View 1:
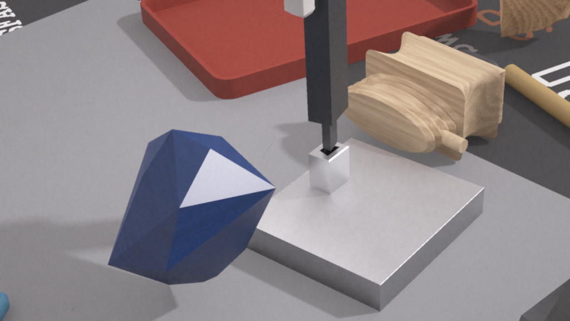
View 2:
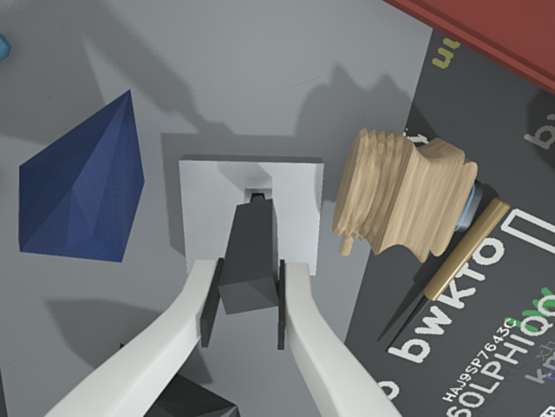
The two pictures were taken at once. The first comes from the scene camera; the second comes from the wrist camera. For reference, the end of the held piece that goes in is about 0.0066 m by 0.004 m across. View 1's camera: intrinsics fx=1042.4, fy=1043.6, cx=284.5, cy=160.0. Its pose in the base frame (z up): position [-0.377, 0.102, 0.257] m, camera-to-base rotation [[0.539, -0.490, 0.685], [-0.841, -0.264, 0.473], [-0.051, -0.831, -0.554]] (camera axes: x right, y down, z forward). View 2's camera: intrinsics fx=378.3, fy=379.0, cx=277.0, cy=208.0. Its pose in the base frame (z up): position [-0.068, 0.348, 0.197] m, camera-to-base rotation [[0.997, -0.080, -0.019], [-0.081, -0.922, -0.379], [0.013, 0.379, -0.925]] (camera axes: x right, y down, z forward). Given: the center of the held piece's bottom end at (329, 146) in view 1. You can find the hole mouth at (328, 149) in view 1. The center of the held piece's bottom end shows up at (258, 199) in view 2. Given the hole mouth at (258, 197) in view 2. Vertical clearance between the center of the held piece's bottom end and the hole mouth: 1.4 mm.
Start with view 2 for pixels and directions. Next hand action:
Roll the held piece 12.7° clockwise, as seen from its rear end. Then slide it straight in.
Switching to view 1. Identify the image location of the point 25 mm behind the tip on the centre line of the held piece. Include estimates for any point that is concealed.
(327, 92)
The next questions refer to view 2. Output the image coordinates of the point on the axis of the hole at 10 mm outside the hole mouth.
(257, 205)
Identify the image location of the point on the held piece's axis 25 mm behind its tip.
(256, 221)
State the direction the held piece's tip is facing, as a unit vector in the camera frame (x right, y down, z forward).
[-0.01, -0.38, 0.93]
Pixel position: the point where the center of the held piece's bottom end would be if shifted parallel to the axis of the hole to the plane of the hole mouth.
(258, 198)
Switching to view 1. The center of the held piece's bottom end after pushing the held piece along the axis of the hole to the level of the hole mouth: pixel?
(329, 149)
